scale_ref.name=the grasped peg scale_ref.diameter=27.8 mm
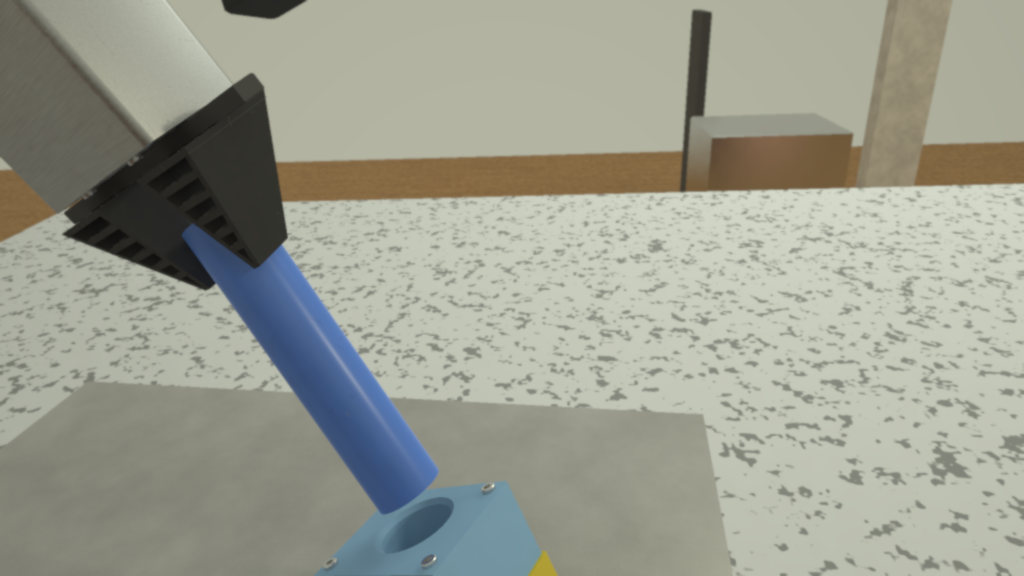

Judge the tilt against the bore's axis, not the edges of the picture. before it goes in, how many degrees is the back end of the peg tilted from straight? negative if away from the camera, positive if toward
-6°
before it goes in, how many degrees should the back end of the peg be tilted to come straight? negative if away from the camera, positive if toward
+6°
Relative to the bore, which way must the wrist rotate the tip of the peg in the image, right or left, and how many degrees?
Left, 7 degrees
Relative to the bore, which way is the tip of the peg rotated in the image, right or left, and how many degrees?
Right, 7 degrees
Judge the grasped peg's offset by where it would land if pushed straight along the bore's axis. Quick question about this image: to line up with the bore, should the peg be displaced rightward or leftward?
It should be displaced leftward.
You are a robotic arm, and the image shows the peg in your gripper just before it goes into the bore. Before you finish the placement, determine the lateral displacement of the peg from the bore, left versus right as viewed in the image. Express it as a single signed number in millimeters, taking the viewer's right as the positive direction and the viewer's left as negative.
+4.3 mm
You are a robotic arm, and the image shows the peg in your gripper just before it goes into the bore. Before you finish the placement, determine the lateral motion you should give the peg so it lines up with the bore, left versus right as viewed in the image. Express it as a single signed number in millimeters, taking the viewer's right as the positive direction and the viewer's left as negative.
-4.3 mm
